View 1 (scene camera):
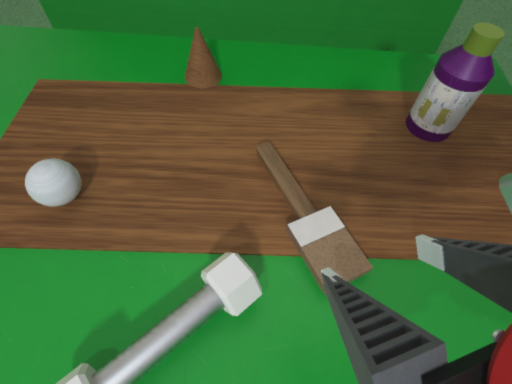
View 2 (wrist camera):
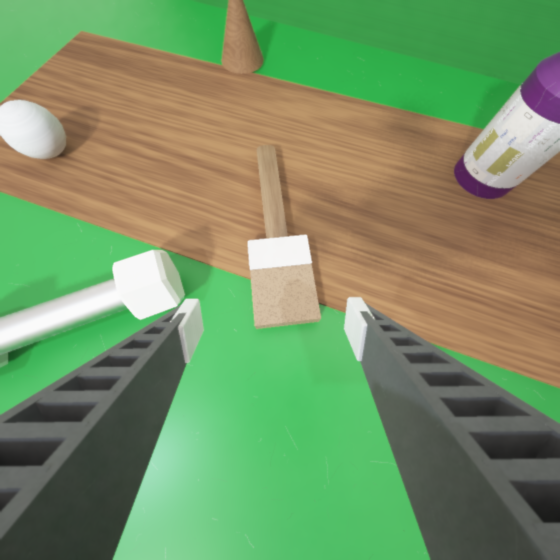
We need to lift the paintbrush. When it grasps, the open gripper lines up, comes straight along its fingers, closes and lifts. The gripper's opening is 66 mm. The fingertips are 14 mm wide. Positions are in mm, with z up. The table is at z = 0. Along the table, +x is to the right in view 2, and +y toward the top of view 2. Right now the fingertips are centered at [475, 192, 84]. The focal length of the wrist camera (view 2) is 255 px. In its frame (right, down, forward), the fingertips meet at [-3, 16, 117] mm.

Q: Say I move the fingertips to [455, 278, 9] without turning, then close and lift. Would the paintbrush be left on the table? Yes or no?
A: Yes

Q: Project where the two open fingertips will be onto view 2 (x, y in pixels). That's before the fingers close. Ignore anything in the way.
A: [214, 235] and [291, 235]

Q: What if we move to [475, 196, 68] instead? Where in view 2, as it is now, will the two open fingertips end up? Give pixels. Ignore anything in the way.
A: [211, 316] and [337, 314]

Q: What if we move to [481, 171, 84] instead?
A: [212, 364] and [365, 362]

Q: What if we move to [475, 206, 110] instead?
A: [186, 263] and [358, 261]

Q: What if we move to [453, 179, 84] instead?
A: [149, 343] and [299, 342]

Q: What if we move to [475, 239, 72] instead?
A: [216, 238] and [332, 237]

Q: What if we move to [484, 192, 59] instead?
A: [231, 325] and [351, 324]

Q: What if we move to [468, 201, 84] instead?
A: [189, 297] and [329, 295]

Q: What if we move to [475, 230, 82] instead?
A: [210, 244] and [338, 244]
